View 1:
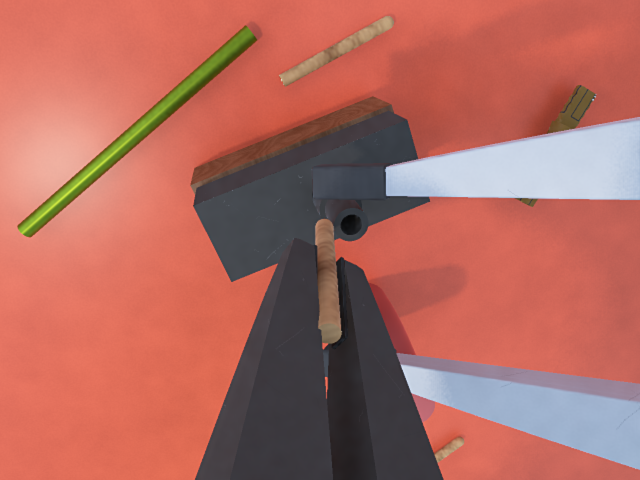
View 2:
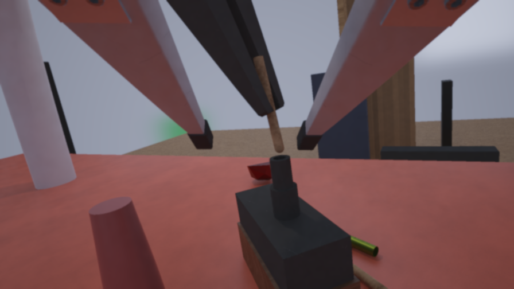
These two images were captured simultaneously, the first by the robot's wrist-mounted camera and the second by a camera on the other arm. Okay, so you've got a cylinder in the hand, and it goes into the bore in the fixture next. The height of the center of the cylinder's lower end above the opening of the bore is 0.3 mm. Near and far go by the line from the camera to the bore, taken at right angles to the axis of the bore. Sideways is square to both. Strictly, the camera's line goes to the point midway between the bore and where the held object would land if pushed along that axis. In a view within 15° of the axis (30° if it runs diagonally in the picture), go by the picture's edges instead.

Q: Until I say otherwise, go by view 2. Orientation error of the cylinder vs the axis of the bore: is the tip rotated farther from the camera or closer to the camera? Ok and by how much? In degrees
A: Closer, 9°
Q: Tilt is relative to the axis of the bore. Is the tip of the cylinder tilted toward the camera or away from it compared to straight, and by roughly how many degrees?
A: Toward the camera, 9°
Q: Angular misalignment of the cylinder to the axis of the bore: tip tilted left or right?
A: Right
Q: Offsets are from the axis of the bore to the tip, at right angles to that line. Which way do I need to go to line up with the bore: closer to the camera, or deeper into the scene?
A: Closer to the camera.
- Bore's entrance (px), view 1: [351, 224]
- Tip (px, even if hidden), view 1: [324, 223]
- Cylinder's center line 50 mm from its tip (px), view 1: [327, 314]
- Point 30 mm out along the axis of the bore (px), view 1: [375, 262]
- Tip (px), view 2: [280, 152]
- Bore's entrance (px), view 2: [279, 157]
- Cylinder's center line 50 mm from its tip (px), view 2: [261, 70]
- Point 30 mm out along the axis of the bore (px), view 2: [272, 105]
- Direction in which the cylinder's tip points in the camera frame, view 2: [0.23, 0.97, 0.06]
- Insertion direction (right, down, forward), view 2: [0.14, 0.96, 0.22]
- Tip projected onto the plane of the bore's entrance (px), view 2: [280, 153]
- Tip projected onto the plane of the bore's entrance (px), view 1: [324, 223]
